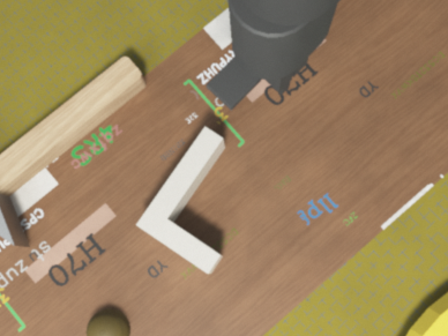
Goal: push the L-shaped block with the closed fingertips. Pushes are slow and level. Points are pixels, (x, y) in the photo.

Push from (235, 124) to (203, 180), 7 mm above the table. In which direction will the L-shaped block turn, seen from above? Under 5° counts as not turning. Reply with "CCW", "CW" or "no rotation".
no rotation
